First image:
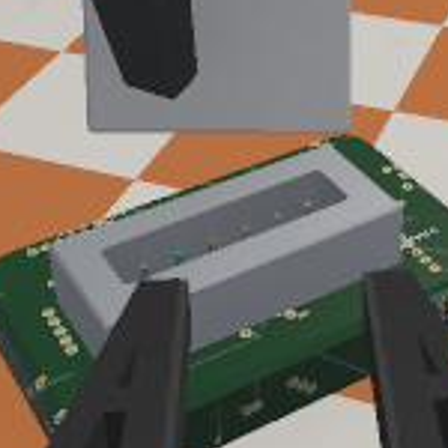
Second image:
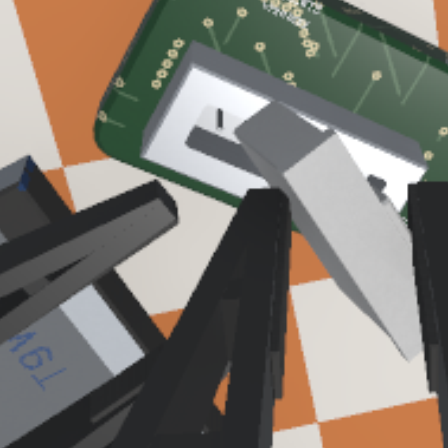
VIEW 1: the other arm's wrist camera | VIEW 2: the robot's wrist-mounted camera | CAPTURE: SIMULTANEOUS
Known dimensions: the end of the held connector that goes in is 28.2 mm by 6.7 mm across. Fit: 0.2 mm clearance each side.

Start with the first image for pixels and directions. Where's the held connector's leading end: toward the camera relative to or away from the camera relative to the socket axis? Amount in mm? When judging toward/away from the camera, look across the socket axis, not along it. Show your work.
The first image: leading end at [221, 126], socket at [228, 223]
The second image: leading end at [308, 197], socket at [288, 163]
Let g be the gap along the axis, d the offset away from the first image's camera, and s the offset to the right in the first image
s ≈ -0.1 mm
In the first image it looks 10.6 mm out along the axis: 0.79 g + 0.61 d = 10.6
In the second image it looks 2.0 mm across the axis (right is positive): 0.88 d + 0.48 s = 2.0
Solving: g = 11.6 mm, d = 2.3 mm
Final answer: 2.3 mm away
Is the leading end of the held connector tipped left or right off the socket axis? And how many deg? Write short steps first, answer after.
Leading end at [221, 126]
10 mm back along its center line: [219, 35]
If it were straight, that would be at [215, 46]
The difference has a component of 4.4 px right
At about 9.42 px/mm, that's 4.4 / 9.42 = 0.5 mm
Its back end leans asin(0.5 / 10) = 3° that way, so its leading end points left
Final answer: 3° left
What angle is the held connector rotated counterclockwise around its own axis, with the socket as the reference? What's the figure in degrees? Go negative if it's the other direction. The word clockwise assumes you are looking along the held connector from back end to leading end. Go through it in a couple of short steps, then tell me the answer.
Across its leading end, its midline runs from [92, 126] to [350, 126]
Matched to the socket, that would run from [99, 142] to [329, 112]
So it's rolled about 32° clockwise
Final answer: -32
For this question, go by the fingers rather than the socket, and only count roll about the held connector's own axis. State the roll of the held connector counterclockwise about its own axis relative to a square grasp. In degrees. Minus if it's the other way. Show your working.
Across its leading end, its midline runs from [92, 126] to [350, 126]
Square in the fingers, that would run from [119, 113] to [334, 140]
So it's rolled about 29° counterclockwise
Final answer: 29
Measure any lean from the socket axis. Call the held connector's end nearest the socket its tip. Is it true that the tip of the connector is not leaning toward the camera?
No
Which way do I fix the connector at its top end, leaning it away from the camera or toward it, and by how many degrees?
Toward the camera, 20°
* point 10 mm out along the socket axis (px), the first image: [223, 150]
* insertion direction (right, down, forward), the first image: [0.02, 0.86, 0.52]
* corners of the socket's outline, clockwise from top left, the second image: [206, 103], [388, 181], [364, 220], [183, 145]
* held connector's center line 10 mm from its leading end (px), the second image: [341, 224]
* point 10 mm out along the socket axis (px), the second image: [293, 201]
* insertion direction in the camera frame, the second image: [-0.14, -0.36, 0.92]
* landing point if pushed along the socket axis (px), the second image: [301, 154]
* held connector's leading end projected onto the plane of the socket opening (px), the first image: [226, 211]
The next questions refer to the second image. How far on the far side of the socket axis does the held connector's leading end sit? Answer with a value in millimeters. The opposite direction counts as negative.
-1.2
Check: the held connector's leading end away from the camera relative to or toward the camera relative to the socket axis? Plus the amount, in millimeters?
1.2 mm toward
